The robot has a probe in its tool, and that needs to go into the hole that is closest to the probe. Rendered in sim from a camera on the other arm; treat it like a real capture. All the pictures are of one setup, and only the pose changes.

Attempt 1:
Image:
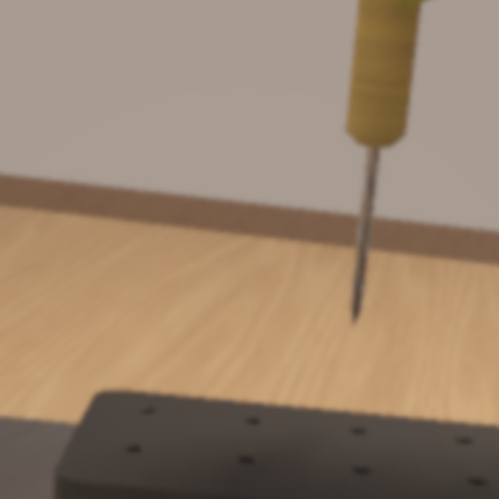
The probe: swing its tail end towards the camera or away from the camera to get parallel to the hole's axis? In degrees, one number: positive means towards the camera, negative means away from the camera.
-4
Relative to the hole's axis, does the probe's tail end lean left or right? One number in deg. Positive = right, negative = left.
0
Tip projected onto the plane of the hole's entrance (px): (343, 420)
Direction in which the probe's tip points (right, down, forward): [-0.07, 0.91, 0.40]

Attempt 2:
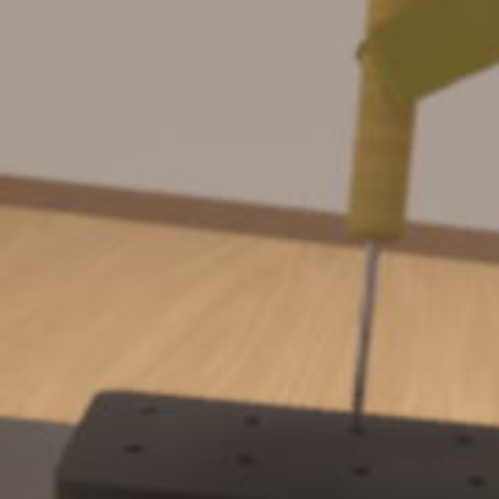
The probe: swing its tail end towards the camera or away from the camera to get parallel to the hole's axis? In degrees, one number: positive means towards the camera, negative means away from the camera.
10
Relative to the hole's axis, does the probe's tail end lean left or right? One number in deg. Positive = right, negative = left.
-1
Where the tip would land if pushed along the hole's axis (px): (354, 431)
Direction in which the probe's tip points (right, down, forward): [-0.08, 0.98, 0.16]

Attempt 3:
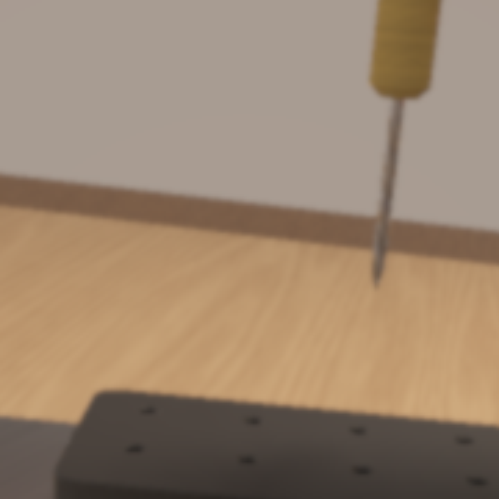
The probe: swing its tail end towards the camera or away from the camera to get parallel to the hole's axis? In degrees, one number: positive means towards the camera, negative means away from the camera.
0
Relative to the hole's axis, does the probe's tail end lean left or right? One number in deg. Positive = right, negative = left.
0
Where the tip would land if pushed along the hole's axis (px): (358, 430)
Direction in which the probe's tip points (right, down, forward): [-0.08, 0.94, 0.34]

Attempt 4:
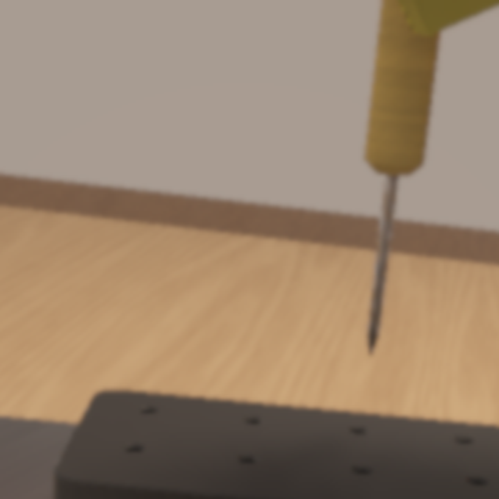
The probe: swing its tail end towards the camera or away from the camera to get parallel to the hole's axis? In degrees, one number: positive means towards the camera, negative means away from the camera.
0
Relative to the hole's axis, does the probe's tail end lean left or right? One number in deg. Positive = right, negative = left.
0
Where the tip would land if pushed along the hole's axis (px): (362, 426)
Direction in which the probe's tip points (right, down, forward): [-0.08, 0.94, 0.34]

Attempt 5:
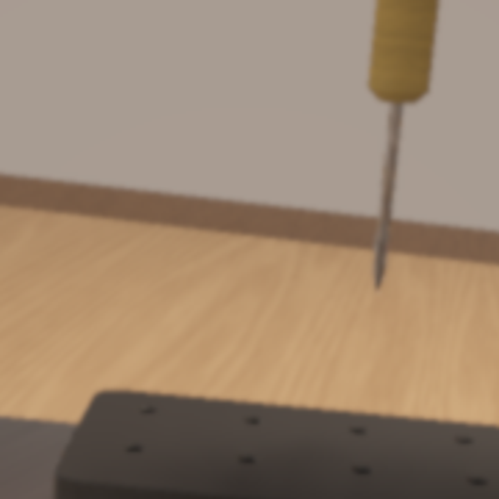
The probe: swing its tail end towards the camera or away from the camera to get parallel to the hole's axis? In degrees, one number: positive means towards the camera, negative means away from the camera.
0
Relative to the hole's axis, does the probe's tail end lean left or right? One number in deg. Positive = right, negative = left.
-1
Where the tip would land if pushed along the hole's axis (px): (360, 427)
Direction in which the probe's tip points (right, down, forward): [-0.07, 0.94, 0.34]

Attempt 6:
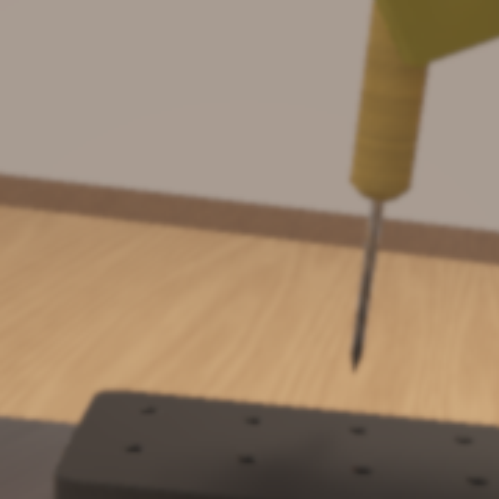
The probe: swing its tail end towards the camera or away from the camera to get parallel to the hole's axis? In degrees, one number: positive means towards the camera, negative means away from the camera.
-6
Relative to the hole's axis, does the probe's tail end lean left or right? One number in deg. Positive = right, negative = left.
1
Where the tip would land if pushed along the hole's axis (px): (347, 429)
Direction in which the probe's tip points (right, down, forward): [-0.09, 0.89, 0.44]
